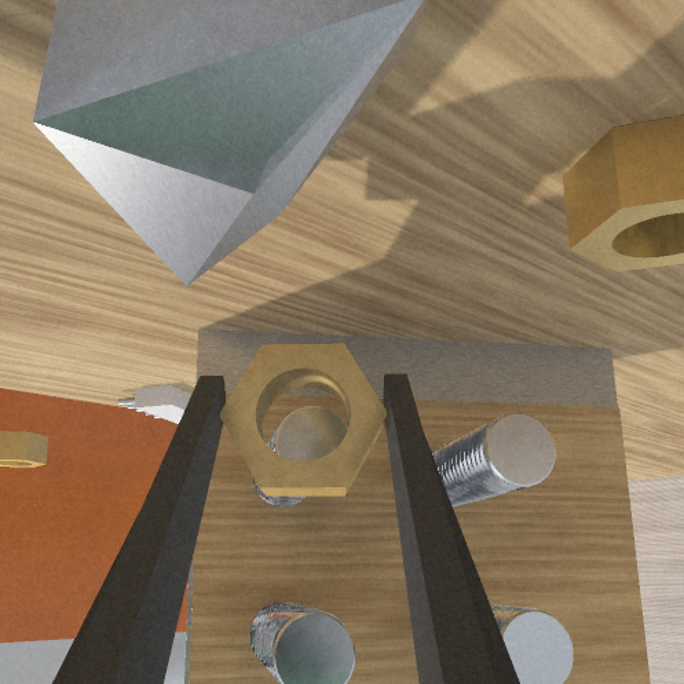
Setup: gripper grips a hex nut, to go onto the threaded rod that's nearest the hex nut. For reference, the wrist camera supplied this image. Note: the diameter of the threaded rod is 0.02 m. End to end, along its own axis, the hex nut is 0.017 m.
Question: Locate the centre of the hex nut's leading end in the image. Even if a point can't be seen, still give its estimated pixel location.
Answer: (305, 429)
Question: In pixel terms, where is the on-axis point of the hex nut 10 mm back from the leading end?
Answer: (304, 420)
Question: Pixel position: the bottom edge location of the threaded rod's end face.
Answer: (314, 480)
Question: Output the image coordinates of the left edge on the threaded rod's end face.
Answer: (277, 442)
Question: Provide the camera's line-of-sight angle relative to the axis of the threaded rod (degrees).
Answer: 13
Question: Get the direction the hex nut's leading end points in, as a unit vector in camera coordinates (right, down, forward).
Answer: [0.03, 0.27, 0.96]
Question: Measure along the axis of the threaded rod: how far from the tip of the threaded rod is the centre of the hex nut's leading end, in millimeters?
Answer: Unclear from nearly end-on: probably 0 to 17 mm. A side view would help.
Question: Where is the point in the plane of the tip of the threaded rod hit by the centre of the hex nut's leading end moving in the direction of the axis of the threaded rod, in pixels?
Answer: (303, 432)
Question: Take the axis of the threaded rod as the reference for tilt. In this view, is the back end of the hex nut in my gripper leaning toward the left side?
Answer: Yes
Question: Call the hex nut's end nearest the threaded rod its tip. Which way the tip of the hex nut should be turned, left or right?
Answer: It should be turned to the left.
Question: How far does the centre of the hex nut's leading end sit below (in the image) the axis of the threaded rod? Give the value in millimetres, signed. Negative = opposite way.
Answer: -2.8
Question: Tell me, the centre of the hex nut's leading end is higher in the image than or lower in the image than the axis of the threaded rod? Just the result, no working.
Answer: higher
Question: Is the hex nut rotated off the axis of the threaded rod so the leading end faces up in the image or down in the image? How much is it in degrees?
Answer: 1° down
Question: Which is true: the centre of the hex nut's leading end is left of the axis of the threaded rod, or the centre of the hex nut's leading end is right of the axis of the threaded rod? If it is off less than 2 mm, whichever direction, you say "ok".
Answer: left
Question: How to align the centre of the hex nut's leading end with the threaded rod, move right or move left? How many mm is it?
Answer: 2.7 mm right
